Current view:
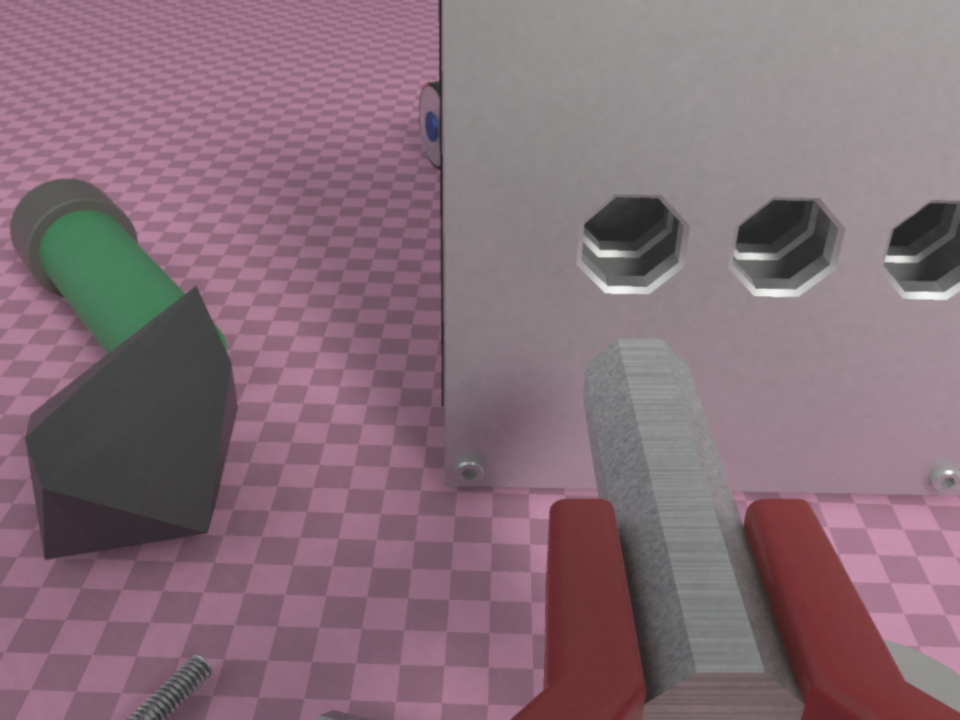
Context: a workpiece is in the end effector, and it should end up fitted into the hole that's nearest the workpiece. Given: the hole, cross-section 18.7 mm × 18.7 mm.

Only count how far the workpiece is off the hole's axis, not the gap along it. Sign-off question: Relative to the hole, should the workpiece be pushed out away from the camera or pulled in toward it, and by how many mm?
In toward the camera, 7 mm
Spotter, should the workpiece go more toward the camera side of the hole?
Yes
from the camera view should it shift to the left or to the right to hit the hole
to the right
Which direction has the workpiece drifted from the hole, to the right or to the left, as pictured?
It has drifted to the left.
